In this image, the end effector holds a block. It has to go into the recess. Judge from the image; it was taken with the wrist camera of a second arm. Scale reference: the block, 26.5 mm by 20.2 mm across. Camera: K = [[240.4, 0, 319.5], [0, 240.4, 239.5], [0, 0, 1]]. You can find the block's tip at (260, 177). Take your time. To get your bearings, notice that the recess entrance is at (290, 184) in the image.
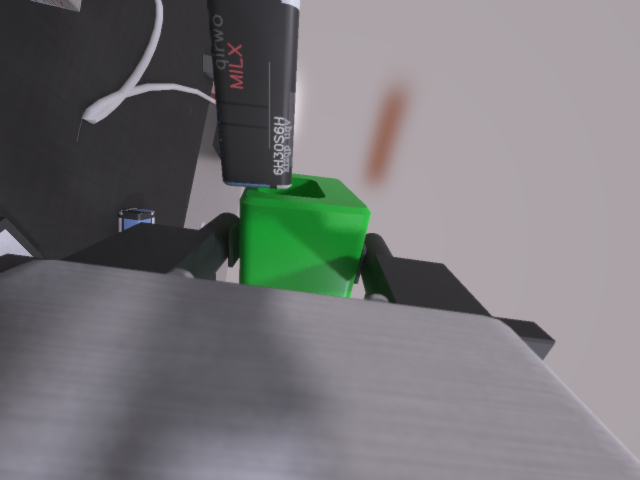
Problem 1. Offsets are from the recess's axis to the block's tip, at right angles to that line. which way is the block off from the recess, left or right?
left
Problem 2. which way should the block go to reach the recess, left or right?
right
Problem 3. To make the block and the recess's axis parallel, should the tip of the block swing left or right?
Left
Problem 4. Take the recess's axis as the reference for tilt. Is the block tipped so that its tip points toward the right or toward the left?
Its tip points toward the right.
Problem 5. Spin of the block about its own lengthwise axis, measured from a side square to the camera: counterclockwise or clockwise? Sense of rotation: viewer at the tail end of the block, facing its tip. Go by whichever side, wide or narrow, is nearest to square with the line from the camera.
Clockwise
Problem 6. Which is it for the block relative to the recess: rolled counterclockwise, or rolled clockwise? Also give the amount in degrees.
1.4° clockwise
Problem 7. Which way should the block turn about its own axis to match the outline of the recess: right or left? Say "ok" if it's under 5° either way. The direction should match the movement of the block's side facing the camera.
ok
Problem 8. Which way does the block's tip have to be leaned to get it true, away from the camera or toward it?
Toward
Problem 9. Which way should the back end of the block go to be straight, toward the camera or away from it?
Away from the camera, by 2.4°.
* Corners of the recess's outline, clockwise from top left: (261, 173), (315, 179), (328, 199), (255, 192)
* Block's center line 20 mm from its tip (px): (259, 110)
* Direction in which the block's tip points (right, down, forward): [-0.10, 0.88, 0.47]
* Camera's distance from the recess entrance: 8.9 cm
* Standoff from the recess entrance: 1.9 mm
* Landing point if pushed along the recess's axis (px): (260, 182)
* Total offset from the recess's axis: 10.5 mm
